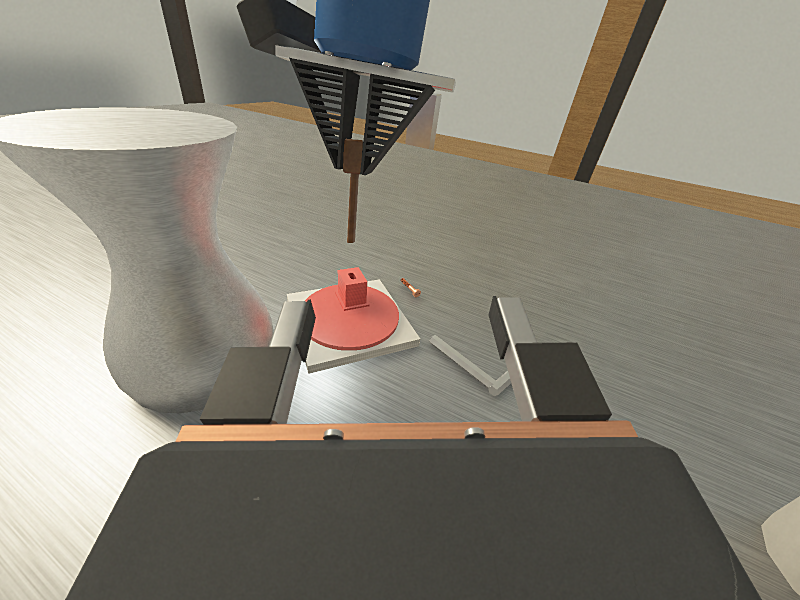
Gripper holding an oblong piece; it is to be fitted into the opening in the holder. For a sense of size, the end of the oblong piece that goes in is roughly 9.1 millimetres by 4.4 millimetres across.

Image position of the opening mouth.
[352, 275]

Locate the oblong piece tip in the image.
[351, 242]

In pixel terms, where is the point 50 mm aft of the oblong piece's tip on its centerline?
[354, 170]

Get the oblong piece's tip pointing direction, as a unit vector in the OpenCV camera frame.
[-0.10, 0.94, 0.33]

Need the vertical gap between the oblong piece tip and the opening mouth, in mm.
26.2 mm

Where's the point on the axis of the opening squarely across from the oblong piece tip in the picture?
[353, 245]

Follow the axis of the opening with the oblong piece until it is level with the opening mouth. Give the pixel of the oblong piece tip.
[350, 272]

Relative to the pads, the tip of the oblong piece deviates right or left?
Right

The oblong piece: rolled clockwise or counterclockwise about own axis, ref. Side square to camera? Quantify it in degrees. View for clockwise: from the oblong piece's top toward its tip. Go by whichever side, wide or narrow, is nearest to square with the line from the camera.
Hard to tell from this view: probably between 23° clockwise and 13° counterclockwise. I'd look again from closer, or from another side.

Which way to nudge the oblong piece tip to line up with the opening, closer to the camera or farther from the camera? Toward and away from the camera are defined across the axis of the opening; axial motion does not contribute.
Closer

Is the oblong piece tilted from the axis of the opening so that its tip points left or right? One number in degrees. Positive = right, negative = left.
-2

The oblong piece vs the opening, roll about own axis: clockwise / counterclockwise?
Clockwise

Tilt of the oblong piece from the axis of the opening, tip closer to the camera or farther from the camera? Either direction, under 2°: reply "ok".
Closer

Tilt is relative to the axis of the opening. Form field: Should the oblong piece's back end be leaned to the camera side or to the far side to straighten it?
The back end should be leaned 16° to the camera side.

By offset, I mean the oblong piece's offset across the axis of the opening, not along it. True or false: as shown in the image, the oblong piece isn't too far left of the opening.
False
